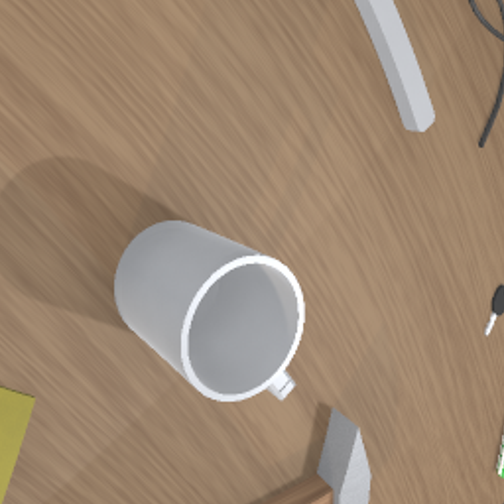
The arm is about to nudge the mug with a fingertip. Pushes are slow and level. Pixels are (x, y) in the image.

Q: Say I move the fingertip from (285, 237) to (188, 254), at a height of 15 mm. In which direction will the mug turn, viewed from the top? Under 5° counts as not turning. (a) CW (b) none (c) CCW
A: c
